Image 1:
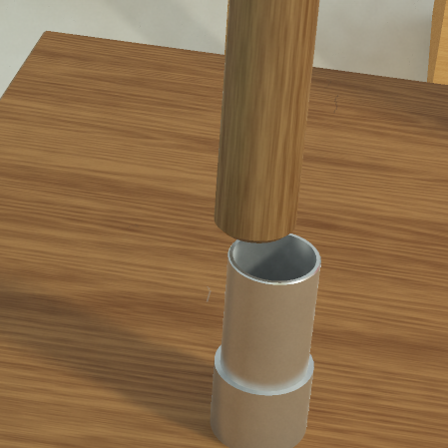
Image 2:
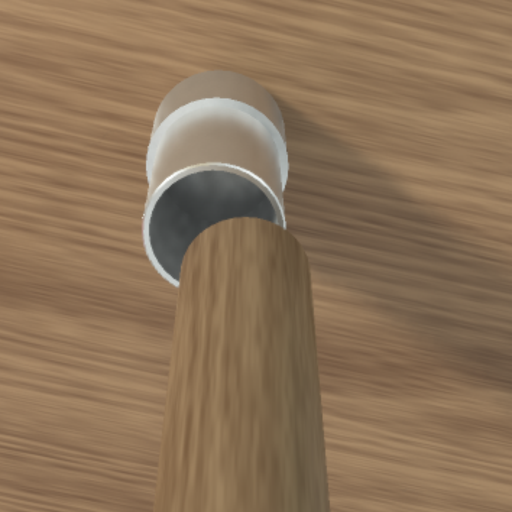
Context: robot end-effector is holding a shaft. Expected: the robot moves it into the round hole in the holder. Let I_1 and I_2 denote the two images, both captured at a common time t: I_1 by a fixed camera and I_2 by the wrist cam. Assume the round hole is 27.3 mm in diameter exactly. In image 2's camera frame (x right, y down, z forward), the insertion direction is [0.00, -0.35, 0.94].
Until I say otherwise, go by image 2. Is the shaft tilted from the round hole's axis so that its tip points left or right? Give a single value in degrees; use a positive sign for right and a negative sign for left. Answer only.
1
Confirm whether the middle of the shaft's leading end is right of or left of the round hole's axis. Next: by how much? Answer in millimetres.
right, 6.8 mm
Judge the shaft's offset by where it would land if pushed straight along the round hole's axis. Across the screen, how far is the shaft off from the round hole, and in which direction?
6.8 mm to the right
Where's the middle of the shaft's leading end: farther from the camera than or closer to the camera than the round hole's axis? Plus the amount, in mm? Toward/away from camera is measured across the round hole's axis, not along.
farther, 5.7 mm
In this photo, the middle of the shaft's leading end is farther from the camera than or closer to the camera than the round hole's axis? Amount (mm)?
farther, 5.7 mm
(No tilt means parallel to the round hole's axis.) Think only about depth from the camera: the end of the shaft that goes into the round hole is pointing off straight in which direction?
Toward the camera
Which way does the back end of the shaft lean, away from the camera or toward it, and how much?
Away from the camera, 4 degrees.
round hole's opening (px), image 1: (274, 256)
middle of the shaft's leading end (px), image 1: (254, 225)
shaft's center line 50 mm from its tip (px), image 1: (267, 83)
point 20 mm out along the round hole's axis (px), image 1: (279, 204)
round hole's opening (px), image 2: (213, 232)
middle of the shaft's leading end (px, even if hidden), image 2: (245, 272)
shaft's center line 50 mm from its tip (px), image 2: (243, 403)
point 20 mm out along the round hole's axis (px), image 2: (211, 267)
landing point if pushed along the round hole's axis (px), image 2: (245, 257)
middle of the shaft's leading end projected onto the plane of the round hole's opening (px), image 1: (252, 245)
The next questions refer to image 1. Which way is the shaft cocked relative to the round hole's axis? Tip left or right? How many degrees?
0°
